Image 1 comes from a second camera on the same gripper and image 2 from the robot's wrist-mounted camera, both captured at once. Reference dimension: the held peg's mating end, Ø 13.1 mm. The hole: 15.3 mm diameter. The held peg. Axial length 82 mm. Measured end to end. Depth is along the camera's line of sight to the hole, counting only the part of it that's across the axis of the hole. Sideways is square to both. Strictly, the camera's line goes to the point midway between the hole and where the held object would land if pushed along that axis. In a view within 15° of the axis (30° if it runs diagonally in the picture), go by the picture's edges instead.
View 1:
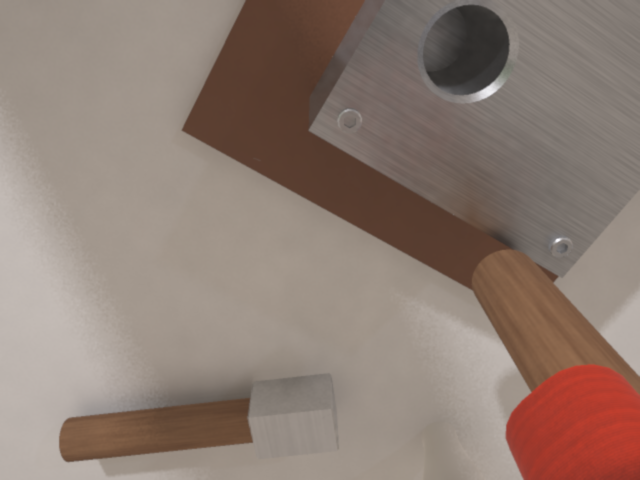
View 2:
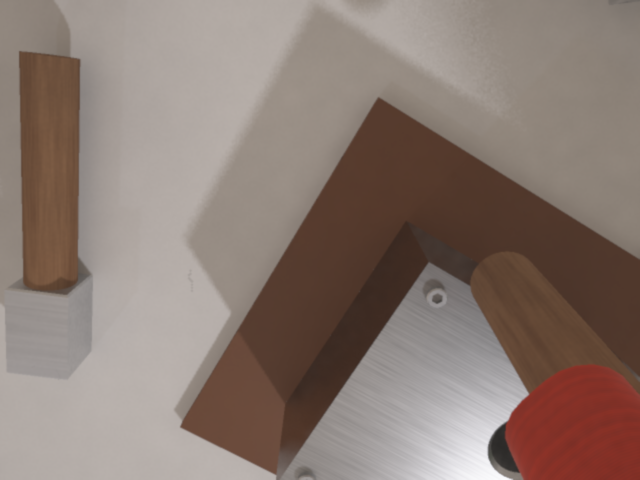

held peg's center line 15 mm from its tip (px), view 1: (531, 316)
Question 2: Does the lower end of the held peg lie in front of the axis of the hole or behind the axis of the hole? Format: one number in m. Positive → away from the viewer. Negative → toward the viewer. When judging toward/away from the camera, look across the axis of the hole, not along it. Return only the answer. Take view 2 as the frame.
-0.0414
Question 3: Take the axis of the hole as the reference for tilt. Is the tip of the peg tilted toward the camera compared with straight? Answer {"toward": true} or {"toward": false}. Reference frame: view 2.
{"toward": true}
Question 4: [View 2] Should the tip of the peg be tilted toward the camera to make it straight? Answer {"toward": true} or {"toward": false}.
{"toward": false}
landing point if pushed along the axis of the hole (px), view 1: (497, 268)
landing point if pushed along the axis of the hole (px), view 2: (495, 273)
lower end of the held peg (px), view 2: (503, 282)
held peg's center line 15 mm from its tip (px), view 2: (529, 318)
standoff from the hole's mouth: 0.0051 m
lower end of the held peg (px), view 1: (504, 280)
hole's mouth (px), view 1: (467, 52)
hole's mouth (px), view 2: (526, 448)
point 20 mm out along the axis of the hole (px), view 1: (503, 67)
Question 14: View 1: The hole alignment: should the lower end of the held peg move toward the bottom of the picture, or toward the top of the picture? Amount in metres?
0.0426 m up
